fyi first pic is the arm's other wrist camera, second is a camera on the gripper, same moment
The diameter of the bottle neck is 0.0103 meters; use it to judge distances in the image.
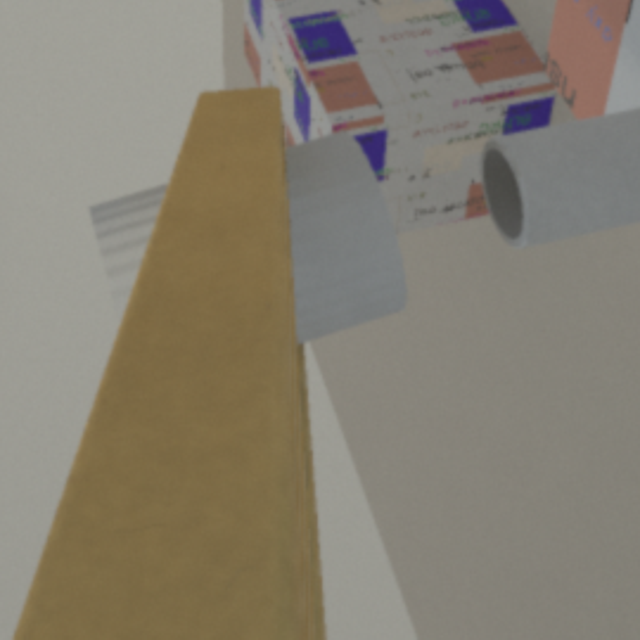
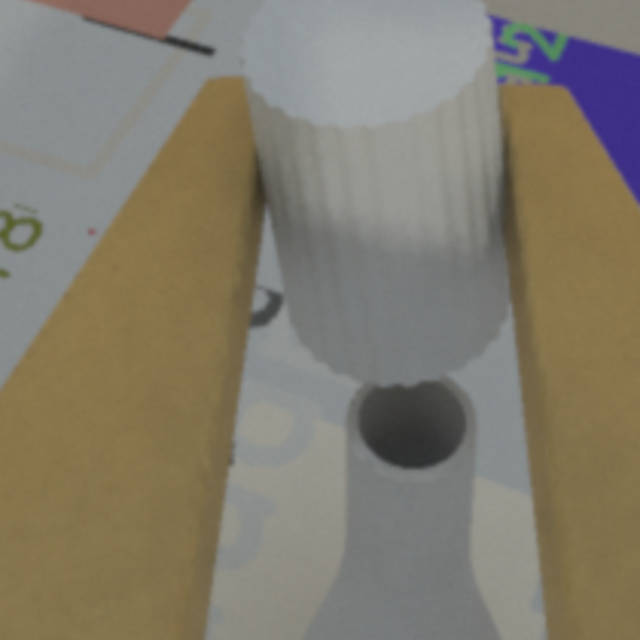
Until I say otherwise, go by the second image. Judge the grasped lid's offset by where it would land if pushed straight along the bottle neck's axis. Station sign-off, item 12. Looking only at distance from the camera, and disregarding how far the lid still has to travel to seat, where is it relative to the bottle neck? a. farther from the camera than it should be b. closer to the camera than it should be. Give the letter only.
a

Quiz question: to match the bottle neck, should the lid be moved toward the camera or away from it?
Toward it

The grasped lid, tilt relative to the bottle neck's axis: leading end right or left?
Right

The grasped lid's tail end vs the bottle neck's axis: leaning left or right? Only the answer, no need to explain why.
Left

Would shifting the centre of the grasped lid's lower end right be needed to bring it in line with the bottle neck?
Yes
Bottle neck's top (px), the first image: [502, 193]
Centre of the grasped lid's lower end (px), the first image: [371, 219]
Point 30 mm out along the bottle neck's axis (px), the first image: [187, 260]
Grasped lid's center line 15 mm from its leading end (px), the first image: [217, 267]
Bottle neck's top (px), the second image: [412, 420]
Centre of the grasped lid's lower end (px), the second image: [399, 290]
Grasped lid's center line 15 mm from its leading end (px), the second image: [379, 143]
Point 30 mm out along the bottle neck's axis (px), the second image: [421, 139]
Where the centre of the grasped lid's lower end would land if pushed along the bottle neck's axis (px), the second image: [396, 394]
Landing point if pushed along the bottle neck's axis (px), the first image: [492, 193]
